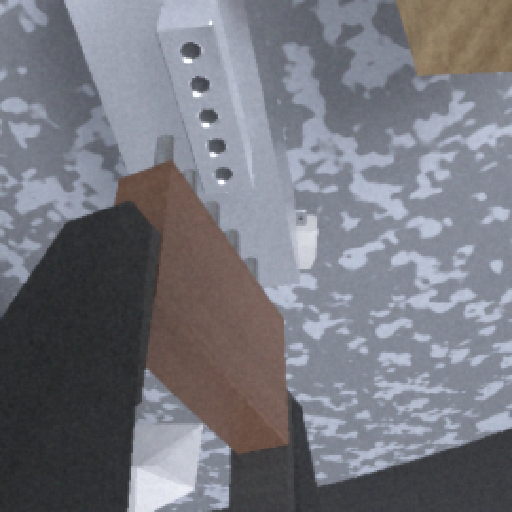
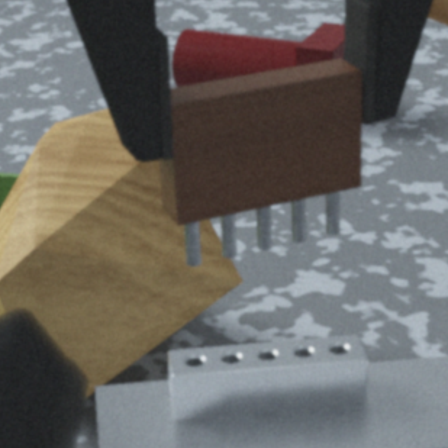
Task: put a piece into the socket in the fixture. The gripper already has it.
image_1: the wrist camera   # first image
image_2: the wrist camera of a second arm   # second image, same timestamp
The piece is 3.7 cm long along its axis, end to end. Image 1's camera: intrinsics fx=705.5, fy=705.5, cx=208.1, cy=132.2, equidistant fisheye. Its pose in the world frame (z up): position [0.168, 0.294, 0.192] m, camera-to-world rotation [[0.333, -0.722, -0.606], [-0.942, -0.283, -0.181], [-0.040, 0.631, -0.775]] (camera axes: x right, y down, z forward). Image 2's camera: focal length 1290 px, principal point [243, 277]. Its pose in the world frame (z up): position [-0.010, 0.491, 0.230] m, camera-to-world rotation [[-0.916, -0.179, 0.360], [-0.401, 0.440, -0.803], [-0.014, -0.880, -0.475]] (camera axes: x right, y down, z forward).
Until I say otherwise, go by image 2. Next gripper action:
Roll the piece 15.1° clockwise, as seen from its tail end. Shift the piece 1.6 mm toward the viewer. Then push it straight in.

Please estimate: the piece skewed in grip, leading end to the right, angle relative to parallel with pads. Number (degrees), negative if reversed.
1.1
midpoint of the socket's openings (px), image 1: [208, 117]
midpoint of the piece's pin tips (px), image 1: [211, 206]
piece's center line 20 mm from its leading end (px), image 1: [207, 297]
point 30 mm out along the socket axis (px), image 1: [201, 227]
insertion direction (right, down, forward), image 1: [0.04, -0.63, 0.77]
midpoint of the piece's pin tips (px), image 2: [264, 247]
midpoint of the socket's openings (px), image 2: [267, 354]
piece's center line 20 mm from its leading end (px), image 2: [261, 159]
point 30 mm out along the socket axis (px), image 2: [266, 232]
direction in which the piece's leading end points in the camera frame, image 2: [0.04, 0.88, 0.47]
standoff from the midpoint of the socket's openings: 25.6 mm
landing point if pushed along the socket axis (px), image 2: [265, 350]
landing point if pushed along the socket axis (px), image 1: [216, 116]

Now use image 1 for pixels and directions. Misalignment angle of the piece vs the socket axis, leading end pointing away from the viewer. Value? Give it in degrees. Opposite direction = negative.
1.4

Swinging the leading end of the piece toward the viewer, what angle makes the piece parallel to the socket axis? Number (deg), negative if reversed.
1.4
